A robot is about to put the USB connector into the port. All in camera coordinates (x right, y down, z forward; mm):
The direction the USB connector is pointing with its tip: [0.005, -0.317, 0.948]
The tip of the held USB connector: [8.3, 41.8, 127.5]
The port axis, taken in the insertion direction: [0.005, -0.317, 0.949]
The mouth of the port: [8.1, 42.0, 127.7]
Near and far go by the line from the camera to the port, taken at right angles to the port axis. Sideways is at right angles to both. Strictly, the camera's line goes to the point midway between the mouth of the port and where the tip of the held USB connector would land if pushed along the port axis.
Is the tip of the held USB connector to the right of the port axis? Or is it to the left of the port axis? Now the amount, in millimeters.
0.2 mm right
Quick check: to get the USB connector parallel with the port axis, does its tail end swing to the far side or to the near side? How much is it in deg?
0°
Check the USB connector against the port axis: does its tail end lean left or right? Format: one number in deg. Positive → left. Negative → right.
0
